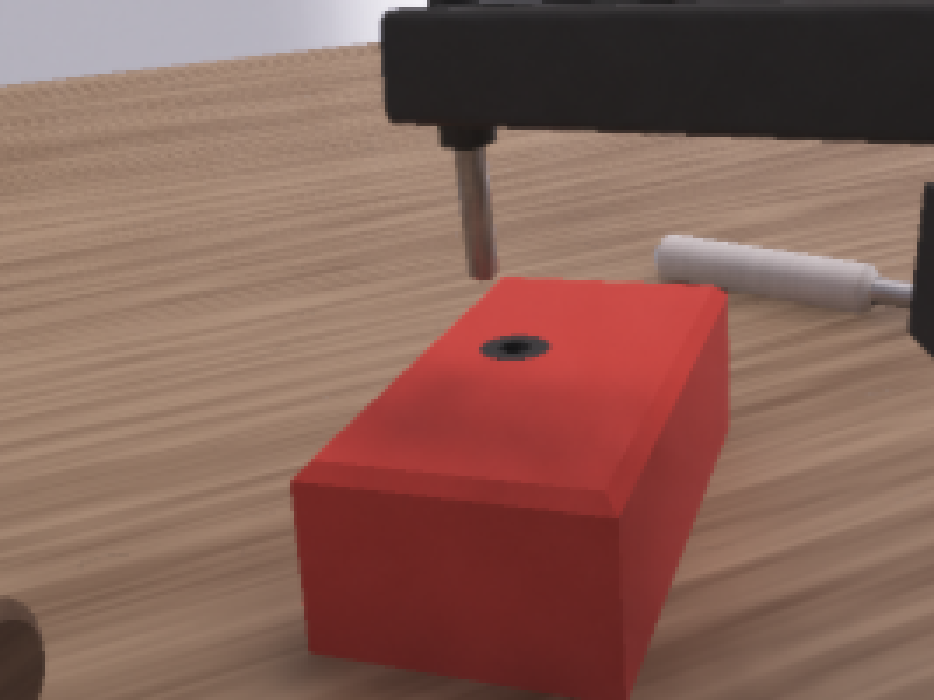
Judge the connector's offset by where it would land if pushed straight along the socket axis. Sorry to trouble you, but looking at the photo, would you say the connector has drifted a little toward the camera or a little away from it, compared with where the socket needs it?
toward
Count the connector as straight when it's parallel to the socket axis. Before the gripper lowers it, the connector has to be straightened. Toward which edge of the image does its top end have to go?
Right
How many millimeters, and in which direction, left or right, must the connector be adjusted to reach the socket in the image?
3.5 mm, right
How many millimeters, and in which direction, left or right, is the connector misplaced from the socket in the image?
3.5 mm, left
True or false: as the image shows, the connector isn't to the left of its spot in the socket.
False
